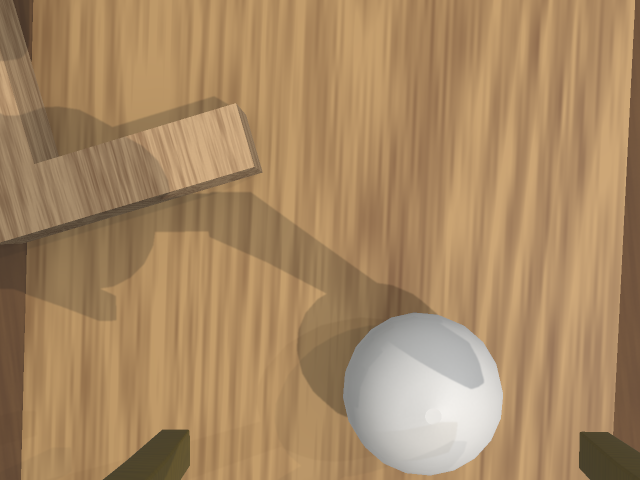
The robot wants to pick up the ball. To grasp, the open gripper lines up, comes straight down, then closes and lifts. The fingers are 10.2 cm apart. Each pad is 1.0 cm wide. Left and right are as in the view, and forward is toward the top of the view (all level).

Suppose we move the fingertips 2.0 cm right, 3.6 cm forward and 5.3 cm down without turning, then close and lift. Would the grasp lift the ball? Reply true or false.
false

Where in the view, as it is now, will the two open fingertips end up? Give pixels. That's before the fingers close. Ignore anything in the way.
[283, 292] and [576, 291]

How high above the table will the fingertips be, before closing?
3.8 cm
